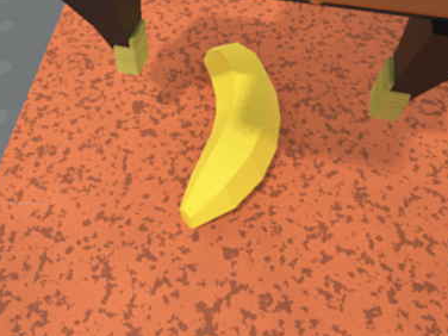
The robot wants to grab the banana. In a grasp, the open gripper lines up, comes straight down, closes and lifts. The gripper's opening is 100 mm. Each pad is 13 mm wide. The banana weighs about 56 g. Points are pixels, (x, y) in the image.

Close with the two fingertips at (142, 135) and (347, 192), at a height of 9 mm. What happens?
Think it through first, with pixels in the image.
Way in: clear.
The fingers overlap it by 18 mm from their tips.
Width at the pads: 31 mm
Once gripped, the pads press on it head-on.
Weight: about 56 g
Center of mass: (237, 117), 26 mm horizontally from the middle of where it's gripped
The pads can hold that.
Answer: It's held firmly, and lifts cleanly.
